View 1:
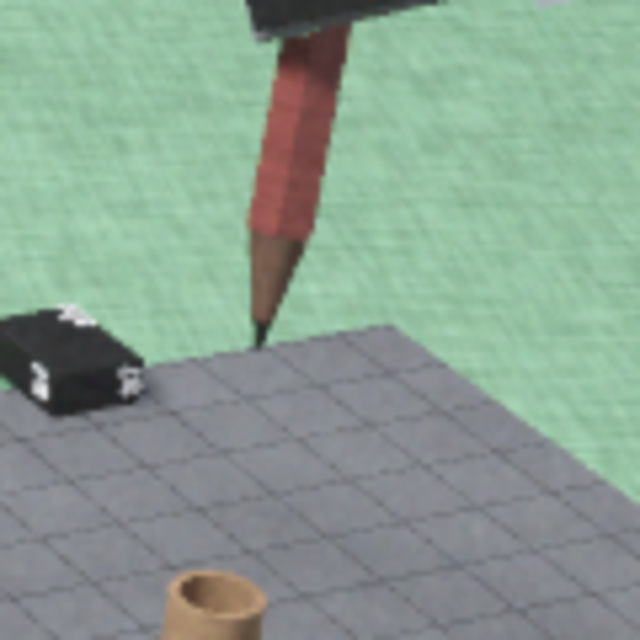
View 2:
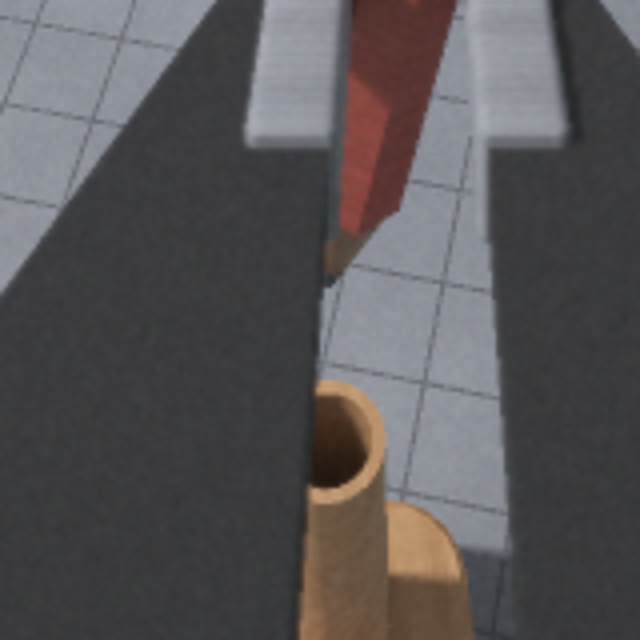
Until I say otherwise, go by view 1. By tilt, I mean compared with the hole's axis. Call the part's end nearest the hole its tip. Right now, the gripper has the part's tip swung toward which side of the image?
Left

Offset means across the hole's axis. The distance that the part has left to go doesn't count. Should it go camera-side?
Yes.

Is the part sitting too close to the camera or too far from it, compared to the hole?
Too far

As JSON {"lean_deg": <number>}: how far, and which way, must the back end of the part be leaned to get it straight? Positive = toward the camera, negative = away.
{"lean_deg": 10.4}
